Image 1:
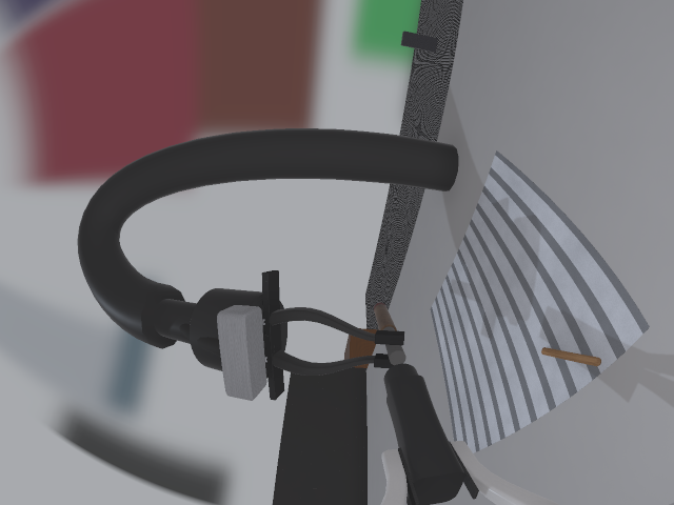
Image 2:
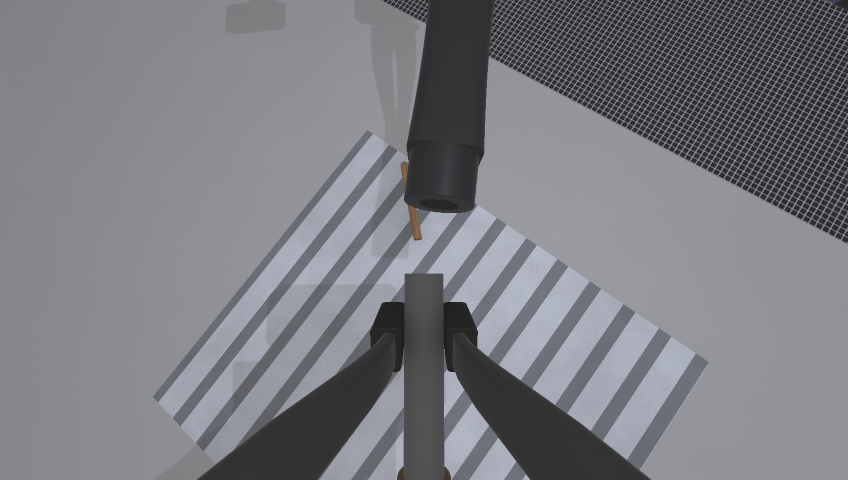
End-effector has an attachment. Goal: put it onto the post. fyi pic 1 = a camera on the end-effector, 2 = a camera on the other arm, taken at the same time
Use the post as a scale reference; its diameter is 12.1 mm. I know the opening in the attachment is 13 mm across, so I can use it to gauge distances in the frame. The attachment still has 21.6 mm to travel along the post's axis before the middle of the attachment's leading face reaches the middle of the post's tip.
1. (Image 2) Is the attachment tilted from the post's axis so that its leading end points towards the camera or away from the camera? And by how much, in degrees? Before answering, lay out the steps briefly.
Leading end at (438, 204)
50 mm back along its center line: (454, 60)
If it were straight, that would be at (438, 55)
The difference has a component of 4.4 px away from the camera
At about 1.99 px/mm, that's 4.4 / 1.99 = 2.2 mm
Its rear end leans asin(2.2 / 50) = 3° that way, so its leading end points towards the camera
Answer: Towards, 3°

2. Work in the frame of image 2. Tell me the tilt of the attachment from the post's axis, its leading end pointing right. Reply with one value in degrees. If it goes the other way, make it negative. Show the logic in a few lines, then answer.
Leading end at (438, 204)
50 mm back along its center line: (454, 60)
If it were straight, that would be at (438, 55)
The difference has a component of 17.0 px right
At about 3.01 px/mm, that's 17.0 / 3.01 = 5.6 mm
Its rear end leans asin(5.6 / 50) = 6° that way, so its leading end points left
Answer: -6
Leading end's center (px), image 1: (400, 377)
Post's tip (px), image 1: (397, 358)
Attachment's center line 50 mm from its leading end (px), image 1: (417, 429)
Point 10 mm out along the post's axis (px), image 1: (399, 364)
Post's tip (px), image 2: (424, 273)
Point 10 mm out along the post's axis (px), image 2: (424, 241)
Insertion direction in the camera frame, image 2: [0.00, 1.00, -0.09]
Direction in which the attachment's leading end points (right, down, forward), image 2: [-0.11, 0.98, -0.13]
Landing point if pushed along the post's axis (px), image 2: (439, 273)
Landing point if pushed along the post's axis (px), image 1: (396, 364)
